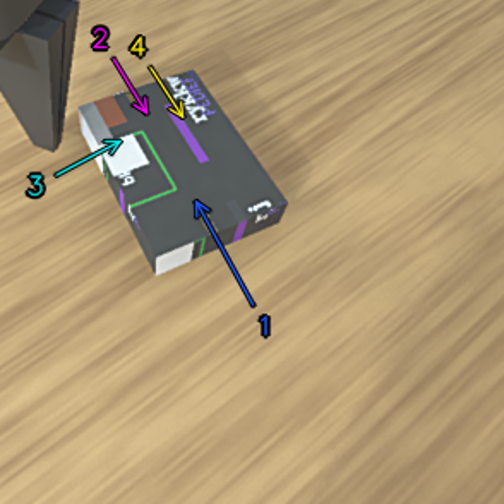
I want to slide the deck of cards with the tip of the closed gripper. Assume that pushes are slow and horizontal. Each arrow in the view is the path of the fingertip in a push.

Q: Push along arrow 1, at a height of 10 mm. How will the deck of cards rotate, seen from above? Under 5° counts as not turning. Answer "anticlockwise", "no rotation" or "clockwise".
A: no rotation
